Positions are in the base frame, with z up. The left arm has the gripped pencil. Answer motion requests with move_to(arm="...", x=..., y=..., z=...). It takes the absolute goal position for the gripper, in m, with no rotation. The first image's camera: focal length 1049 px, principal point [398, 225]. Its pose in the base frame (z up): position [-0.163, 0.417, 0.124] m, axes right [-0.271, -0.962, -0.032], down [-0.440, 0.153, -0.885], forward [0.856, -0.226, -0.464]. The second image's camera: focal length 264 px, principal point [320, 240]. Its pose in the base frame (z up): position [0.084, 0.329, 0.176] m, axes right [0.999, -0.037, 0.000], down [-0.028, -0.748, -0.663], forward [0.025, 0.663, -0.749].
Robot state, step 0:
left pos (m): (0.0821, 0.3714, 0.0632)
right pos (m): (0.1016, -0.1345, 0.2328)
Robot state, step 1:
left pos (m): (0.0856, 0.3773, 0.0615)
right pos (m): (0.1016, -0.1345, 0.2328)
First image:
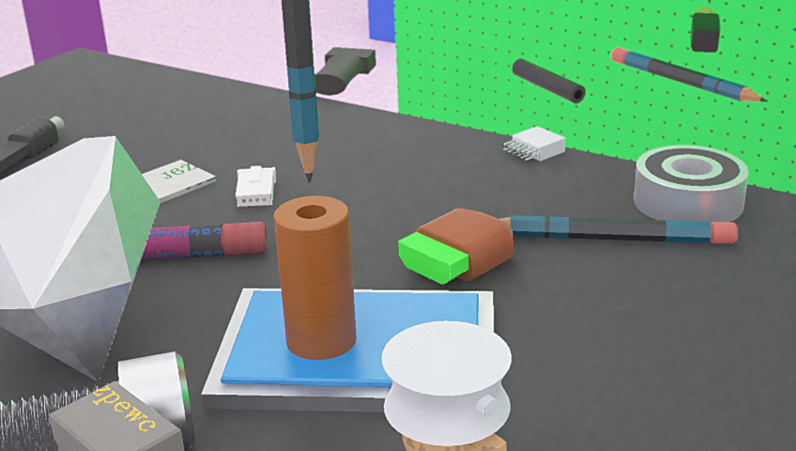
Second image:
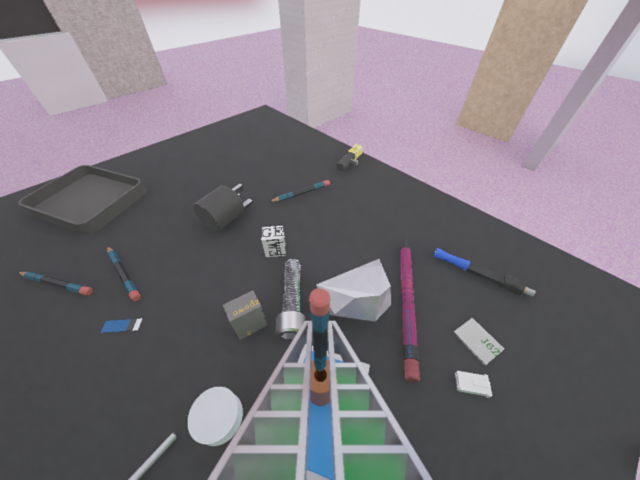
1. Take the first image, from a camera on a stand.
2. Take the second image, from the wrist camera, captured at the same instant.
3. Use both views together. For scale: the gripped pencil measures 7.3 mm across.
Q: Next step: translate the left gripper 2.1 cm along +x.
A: move_to(arm="left", x=0.1066, y=0.3773, z=0.0615)
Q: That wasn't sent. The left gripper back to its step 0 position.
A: move_to(arm="left", x=0.0821, y=0.3714, z=0.0632)
